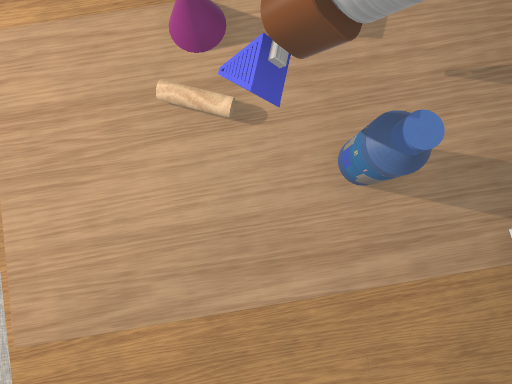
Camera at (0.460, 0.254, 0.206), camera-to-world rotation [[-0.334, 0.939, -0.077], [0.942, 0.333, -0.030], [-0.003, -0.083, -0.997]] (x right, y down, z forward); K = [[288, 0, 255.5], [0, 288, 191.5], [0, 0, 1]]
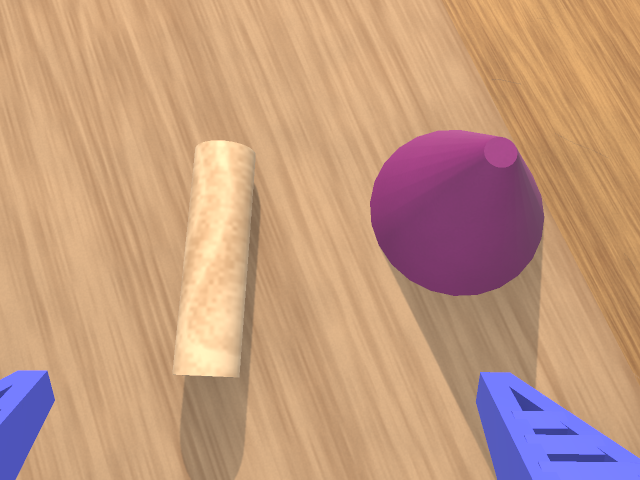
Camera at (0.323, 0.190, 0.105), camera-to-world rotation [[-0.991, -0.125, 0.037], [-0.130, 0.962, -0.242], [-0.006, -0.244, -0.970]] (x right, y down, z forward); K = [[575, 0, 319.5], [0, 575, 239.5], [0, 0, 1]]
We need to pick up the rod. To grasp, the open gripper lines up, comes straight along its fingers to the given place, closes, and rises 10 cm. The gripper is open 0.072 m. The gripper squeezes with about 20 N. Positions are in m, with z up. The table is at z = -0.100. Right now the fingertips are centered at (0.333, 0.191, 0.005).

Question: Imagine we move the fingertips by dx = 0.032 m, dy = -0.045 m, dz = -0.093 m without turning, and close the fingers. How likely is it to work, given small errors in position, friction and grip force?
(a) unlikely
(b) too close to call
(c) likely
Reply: c

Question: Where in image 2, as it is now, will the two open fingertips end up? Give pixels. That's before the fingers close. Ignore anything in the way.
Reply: (117, 239) and (324, 240)
